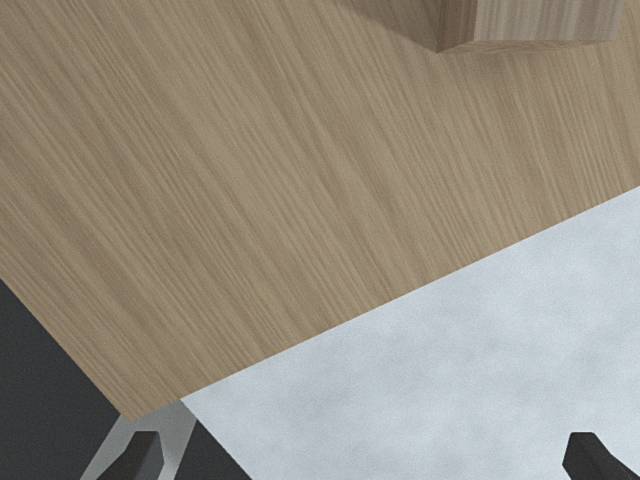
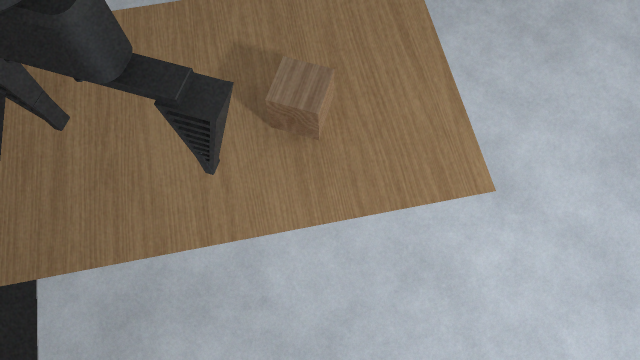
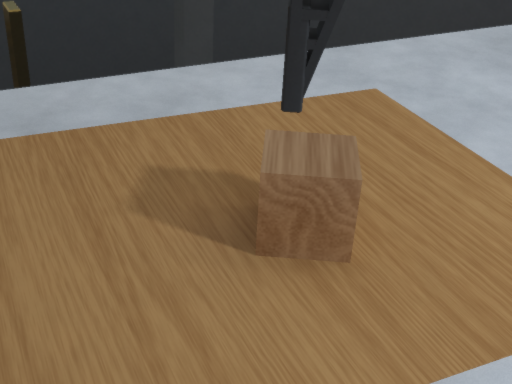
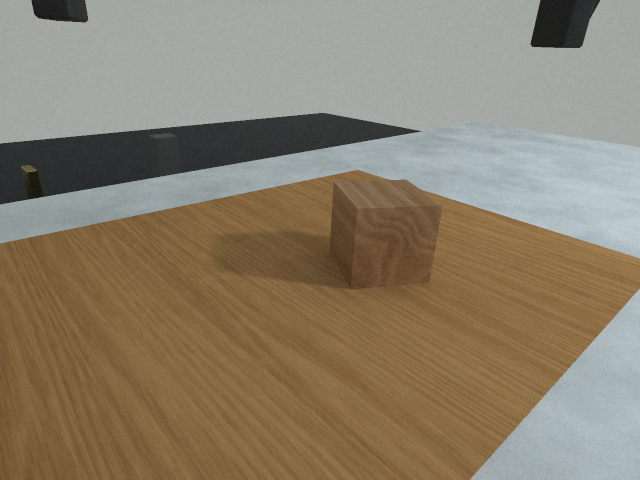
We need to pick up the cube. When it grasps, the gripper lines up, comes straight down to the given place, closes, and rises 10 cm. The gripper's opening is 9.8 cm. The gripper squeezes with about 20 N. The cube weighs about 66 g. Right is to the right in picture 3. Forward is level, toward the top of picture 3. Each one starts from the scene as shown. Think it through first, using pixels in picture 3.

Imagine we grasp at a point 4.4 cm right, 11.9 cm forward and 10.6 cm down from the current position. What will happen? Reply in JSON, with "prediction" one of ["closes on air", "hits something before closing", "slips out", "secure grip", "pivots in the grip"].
Open fingertips: [156, 193] and [343, 207]
Their height above the table: 1.8 cm
Way in: a finger hits the cube at [350, 153].
Answer: {"prediction": "hits something before closing"}

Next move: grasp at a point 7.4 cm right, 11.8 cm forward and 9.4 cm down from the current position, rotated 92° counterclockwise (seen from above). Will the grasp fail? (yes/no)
Open fingertips: [313, 237] and [307, 142]
Their height above the table: 3.0 cm
Way in: clear.
The fingers overlap it by 1.8 cm from their tips.
Width at the pads: 4.7 cm
Once gripped, the pads press on it head-on.
Weight: about 66 g
Center of mass: [306, 194], 0.1 cm horizontally from the middle of where it's gripped
The pads can hold that.
Answer: no

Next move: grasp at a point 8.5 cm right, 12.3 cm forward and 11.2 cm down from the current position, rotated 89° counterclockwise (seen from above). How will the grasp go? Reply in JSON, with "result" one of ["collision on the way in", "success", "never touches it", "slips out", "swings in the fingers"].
Open fingertips: [329, 262] and [326, 165]
Their height above the table: 1.3 cm
Way in: clear.
The fingers overlap it by 3.5 cm from their tips.
Width at the pads: 4.8 cm
Once gripped, the pads press on it head-on.
Weight: about 66 g
Center of mass: [306, 194], 1.2 cm horizontally from the middle of where it's gripped
The pads can hold that.
Answer: {"result": "success"}

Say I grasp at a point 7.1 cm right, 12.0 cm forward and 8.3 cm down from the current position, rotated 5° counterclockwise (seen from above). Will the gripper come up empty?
Open fingertips: [209, 159] and [401, 166]
Their height above the table: 4.1 cm
Way in: clear.
The fingers overlap it by 0.7 cm from their tips.
Width at the pads: 4.8 cm
Once gripped, the pads press on it about 5° from head-on.
Weight: about 66 g
Center of mass: [306, 194], 0.2 cm horizontally from the middle of where it's gripped
The pads can hold that.
Answer: No

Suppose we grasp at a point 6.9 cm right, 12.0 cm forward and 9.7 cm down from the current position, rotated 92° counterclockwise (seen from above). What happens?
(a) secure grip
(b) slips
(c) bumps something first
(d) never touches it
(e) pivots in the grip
Open fingertips: [300, 240] and [297, 144]
Their height above the table: 2.7 cm
Way in: clear.
The fingers overlap it by 2.1 cm from their tips.
Width at the pads: 4.7 cm
Once gripped, the pads press on it head-on.
Weight: about 66 g
Center of mass: [306, 194], 0.4 cm horizontally from the middle of where it's gripped
The pads can hold that.
Answer: a

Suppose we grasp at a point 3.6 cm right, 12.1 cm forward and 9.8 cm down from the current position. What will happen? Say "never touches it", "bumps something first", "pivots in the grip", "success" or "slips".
Open fingertips: [142, 177] and [330, 191]
Their height above the table: 2.6 cm
Way in: a finger hits the cube at [344, 151].
Answer: bumps something first

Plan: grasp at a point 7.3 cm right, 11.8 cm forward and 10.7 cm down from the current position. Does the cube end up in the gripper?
Open fingertips: [212, 197] and [400, 211]
Their height above the table: 1.8 cm
Way in: clear.
The fingers overlap it by 3.0 cm from their tips.
Width at the pads: 4.7 cm
Once gripped, the pads press on it head-on.
Weight: about 66 g
Center of mass: [306, 194], 0.1 cm horizontally from the middle of where it's gripped
The pads can hold that.
Answer: Yes.
